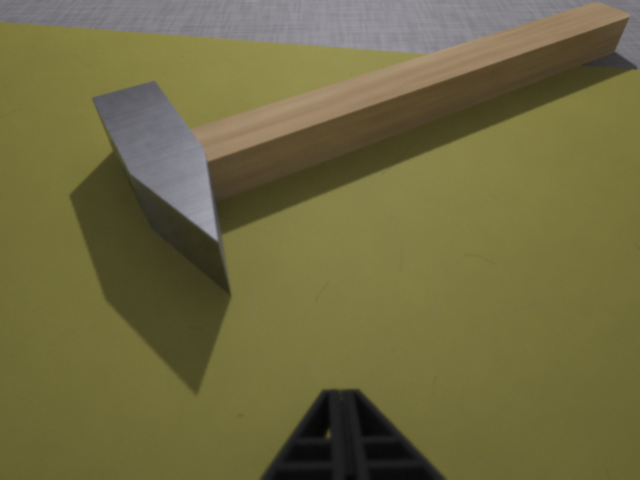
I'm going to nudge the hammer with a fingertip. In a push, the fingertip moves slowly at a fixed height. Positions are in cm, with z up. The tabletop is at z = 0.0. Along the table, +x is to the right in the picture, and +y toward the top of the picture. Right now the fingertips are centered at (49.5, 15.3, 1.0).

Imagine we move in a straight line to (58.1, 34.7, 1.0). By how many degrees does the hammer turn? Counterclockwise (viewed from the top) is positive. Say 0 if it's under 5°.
10

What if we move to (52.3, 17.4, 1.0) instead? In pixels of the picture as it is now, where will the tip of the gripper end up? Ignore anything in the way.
(441, 332)

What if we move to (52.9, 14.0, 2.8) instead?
(523, 434)

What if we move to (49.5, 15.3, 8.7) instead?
(351, 131)
